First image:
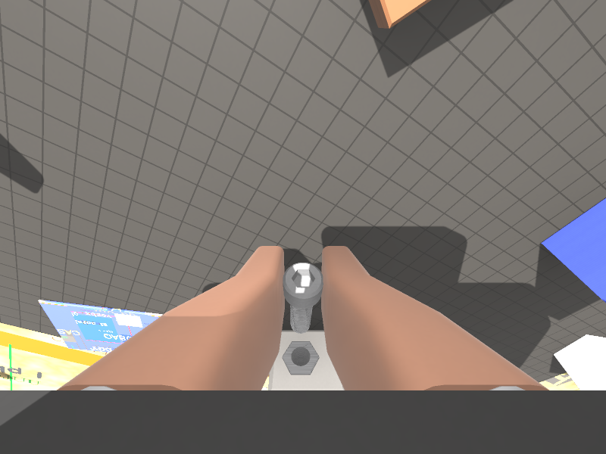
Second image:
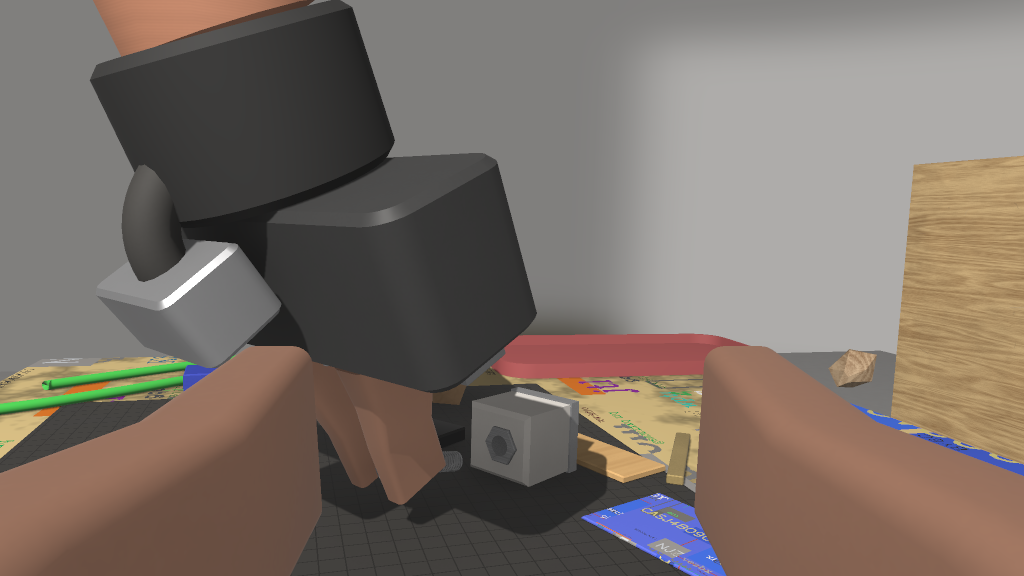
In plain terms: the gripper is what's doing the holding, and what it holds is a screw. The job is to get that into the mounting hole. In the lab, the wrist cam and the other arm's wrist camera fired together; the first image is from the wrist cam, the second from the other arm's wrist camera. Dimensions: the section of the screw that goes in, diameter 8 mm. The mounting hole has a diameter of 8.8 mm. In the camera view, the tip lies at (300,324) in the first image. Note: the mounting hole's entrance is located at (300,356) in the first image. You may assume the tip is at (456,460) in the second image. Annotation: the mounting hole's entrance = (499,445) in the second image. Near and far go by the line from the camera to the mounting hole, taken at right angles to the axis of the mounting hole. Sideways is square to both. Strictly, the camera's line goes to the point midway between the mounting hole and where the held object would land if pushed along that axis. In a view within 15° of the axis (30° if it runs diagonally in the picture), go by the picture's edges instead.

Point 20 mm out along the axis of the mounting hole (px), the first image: (300,332)
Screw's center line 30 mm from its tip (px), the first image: (302,287)
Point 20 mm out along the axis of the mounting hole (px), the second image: (466,456)
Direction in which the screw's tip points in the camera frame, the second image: [0.66, 0.13, 0.73]
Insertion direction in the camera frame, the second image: [0.66, -0.06, 0.75]
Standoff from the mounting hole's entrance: 26 mm
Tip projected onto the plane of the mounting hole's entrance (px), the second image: (499,446)
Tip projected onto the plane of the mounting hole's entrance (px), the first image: (300,355)
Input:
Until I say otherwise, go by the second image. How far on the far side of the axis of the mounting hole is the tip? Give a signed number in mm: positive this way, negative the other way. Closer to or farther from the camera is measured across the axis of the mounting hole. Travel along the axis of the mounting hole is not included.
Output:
0
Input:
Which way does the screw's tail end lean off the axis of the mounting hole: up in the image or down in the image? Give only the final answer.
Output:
Up
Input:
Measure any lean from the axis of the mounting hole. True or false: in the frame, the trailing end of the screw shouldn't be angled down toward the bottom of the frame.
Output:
False
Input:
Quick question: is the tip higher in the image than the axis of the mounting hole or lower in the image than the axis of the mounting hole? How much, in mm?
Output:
0 mm
